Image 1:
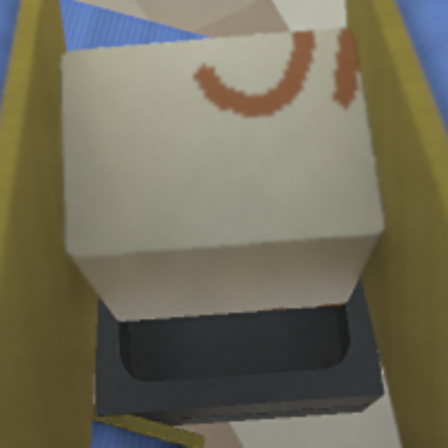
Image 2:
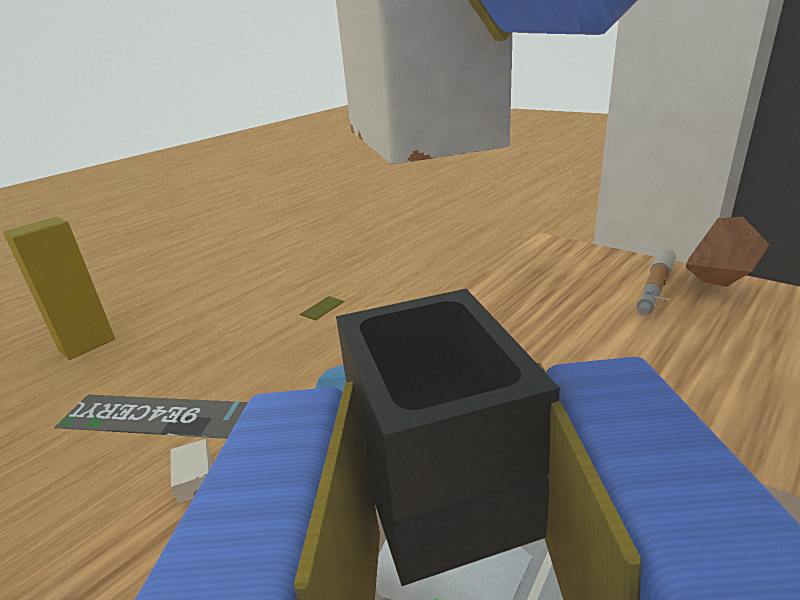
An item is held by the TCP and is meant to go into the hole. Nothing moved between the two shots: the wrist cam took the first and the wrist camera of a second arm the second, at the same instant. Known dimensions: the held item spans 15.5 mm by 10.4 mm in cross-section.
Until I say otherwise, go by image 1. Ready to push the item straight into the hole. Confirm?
Yes. It's lined up and straight, so push it straight in.
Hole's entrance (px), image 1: x=228, y=284
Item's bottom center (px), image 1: x=223, y=229
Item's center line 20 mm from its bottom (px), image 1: x=216, y=155
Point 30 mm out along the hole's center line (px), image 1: x=221, y=208
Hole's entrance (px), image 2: x=433, y=347
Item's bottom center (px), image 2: x=422, y=137
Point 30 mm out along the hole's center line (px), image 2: x=418, y=58
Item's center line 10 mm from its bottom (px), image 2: x=415, y=14
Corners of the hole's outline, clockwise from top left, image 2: x=355, y=320, x=457, y=298, x=529, y=380, x=399, y=415
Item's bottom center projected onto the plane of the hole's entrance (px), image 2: x=433, y=347
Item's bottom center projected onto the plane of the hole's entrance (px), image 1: x=228, y=284
